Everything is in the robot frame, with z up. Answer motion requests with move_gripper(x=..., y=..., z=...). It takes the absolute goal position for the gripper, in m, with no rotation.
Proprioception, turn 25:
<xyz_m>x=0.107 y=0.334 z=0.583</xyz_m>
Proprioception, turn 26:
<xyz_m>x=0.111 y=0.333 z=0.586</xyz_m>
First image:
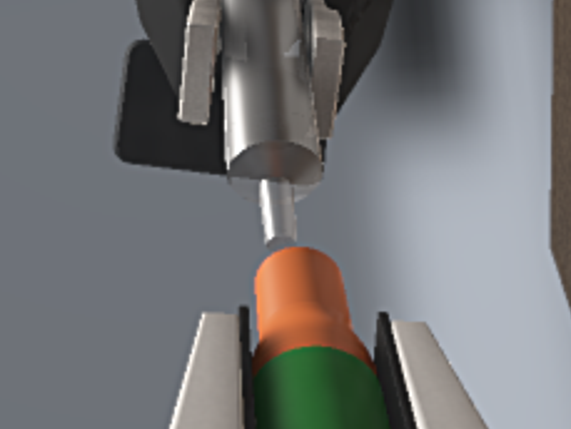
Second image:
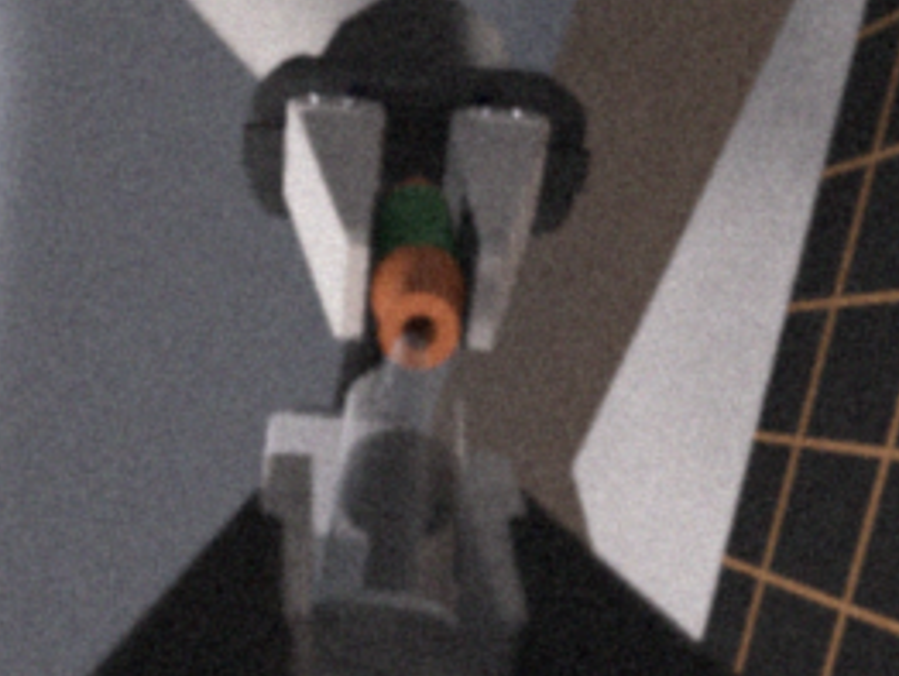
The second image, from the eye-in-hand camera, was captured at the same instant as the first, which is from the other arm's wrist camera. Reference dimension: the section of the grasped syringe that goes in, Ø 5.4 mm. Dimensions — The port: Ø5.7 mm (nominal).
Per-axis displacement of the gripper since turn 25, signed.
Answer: x=0.004 y=-0.001 z=0.003
